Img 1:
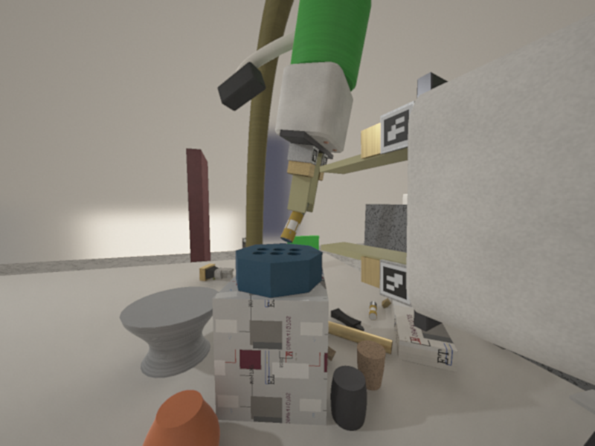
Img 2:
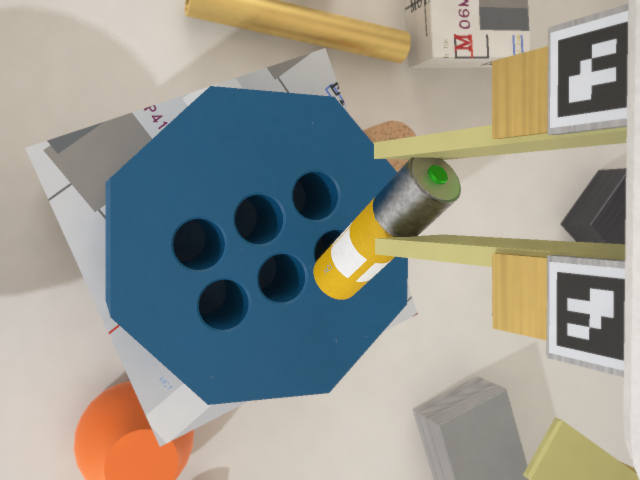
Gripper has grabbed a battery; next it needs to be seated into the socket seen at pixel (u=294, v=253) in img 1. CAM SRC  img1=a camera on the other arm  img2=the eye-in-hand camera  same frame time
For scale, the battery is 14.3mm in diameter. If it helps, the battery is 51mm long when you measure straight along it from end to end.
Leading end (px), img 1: (286, 240)
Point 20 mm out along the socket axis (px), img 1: (294, 235)
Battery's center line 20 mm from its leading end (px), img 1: (293, 224)
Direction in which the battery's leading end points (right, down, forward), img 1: [-0.37, 0.86, -0.36]
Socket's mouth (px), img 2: (337, 253)
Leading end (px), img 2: (335, 277)
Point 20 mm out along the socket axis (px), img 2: (364, 258)
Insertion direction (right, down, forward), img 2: [-0.36, -0.05, 0.93]
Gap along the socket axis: 14.9 mm
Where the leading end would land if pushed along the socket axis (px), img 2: (316, 272)
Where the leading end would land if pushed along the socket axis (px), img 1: (286, 253)

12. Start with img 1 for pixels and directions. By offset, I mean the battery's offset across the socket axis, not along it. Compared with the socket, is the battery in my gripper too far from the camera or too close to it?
It's too close to the camera.

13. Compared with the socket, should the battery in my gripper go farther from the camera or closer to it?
It should go farther from the camera.

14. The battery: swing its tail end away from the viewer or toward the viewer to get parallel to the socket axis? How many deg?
27° toward

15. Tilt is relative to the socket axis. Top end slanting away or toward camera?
away

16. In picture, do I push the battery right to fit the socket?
Yes

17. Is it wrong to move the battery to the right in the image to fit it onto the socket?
No

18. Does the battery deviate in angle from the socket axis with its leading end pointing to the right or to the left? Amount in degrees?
23° left

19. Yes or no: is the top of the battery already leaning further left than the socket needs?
no

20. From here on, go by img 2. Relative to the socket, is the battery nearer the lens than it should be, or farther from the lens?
Nearer

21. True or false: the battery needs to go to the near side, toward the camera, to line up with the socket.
False
